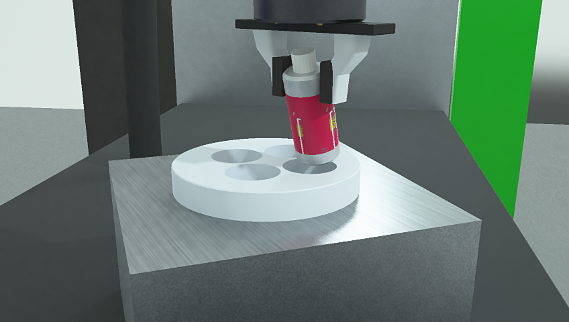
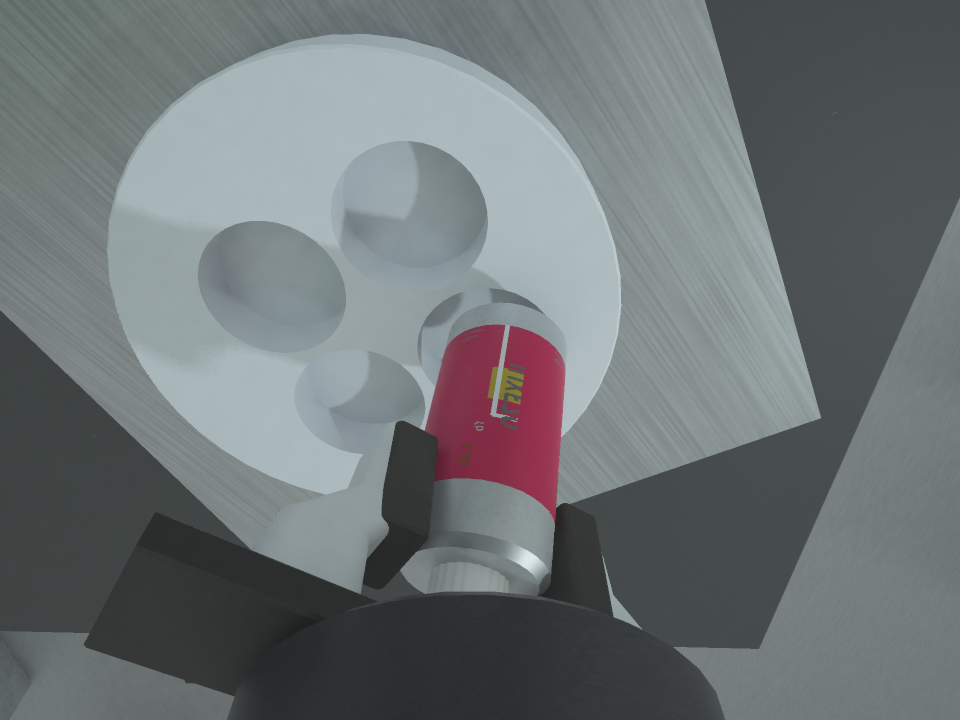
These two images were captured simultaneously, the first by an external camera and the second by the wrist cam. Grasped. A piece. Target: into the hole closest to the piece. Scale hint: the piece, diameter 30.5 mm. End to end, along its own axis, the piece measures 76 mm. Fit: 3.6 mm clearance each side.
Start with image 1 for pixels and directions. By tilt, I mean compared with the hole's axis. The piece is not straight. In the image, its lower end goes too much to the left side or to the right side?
right

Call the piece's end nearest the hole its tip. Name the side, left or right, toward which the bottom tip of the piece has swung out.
right

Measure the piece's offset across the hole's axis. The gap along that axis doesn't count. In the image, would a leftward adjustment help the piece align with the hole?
Yes

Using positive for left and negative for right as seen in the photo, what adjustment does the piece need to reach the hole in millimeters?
+6 mm

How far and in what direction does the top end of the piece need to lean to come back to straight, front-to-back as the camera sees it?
13° away from the camera

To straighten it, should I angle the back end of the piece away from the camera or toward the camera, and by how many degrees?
Away from the camera, 13 degrees

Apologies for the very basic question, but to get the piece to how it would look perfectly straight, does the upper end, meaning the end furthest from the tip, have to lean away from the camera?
Yes

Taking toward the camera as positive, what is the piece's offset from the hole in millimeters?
-6 mm
